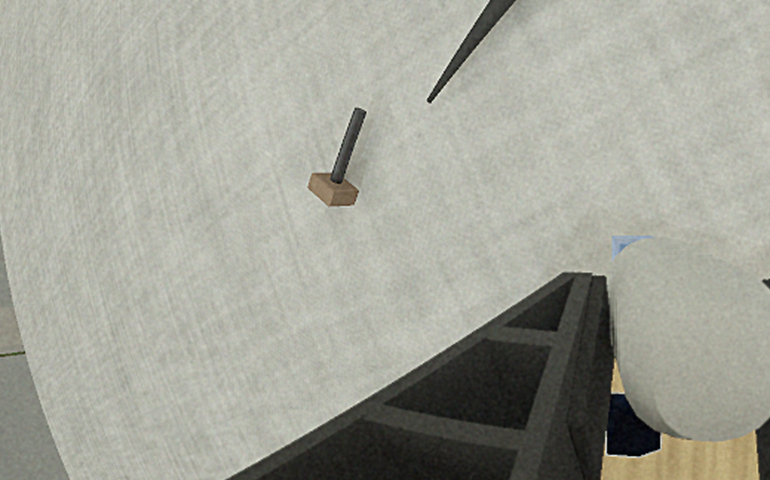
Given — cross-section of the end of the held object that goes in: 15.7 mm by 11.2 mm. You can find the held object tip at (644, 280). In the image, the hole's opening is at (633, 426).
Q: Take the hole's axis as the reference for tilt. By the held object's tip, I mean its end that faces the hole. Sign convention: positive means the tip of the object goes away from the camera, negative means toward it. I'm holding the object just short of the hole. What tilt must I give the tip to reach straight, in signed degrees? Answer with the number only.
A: -6

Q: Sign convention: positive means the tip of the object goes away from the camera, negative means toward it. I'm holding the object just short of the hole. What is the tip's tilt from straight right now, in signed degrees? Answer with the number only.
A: 6

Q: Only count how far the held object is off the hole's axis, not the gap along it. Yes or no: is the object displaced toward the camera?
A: Yes

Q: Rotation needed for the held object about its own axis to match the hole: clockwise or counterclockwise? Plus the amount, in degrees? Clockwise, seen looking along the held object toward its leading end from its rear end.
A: clockwise, 1°

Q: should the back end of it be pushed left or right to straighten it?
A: left

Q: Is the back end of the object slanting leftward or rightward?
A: It slants rightward.
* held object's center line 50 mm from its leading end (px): (715, 367)
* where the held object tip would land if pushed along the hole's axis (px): (652, 256)
